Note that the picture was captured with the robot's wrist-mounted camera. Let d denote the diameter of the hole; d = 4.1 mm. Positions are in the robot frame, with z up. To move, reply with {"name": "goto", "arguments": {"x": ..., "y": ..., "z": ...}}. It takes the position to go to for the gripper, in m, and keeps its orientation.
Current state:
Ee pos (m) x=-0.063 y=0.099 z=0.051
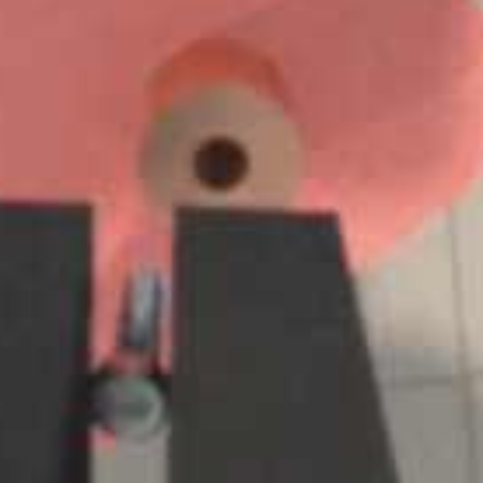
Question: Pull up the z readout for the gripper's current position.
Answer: 0.051 m
